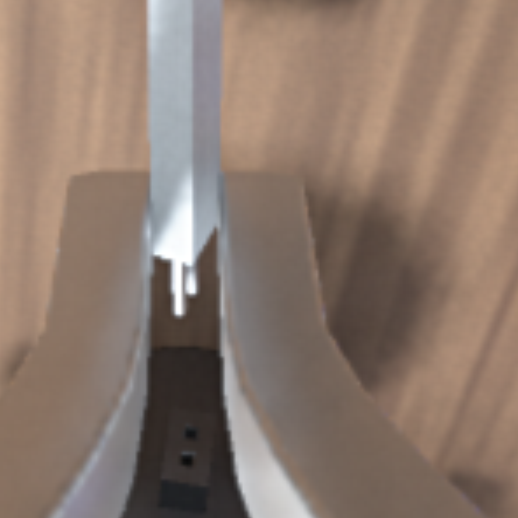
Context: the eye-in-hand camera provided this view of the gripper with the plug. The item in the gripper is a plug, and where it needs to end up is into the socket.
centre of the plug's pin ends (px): (186, 300)
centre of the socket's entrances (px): (189, 446)
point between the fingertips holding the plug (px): (185, 194)
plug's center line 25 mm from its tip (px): (186, 30)
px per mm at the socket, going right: 10.9
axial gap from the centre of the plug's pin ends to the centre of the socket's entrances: 21 mm
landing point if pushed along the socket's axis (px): (172, 448)
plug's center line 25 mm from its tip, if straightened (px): (207, 73)
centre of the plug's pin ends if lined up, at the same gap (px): (205, 298)
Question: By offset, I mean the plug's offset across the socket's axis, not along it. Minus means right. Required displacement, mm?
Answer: -2 mm
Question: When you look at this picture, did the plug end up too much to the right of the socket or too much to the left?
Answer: left
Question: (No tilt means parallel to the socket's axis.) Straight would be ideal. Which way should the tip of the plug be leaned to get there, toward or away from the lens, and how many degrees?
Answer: Away from the lens, 12°
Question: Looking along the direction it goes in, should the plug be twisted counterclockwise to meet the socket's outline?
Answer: Yes.
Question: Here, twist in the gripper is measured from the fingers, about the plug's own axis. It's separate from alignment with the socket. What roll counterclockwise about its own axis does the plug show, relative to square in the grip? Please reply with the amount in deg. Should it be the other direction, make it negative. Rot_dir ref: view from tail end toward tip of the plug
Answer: -22
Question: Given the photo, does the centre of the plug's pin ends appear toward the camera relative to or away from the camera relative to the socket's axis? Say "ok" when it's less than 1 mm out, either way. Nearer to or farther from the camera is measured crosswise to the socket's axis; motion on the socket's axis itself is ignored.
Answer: ok
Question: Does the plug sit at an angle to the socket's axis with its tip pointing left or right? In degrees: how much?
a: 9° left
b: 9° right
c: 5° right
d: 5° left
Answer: c
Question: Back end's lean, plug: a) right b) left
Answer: b
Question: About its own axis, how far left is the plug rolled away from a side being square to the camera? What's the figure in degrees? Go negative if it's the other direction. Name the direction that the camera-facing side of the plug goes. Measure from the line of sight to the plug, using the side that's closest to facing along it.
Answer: 22
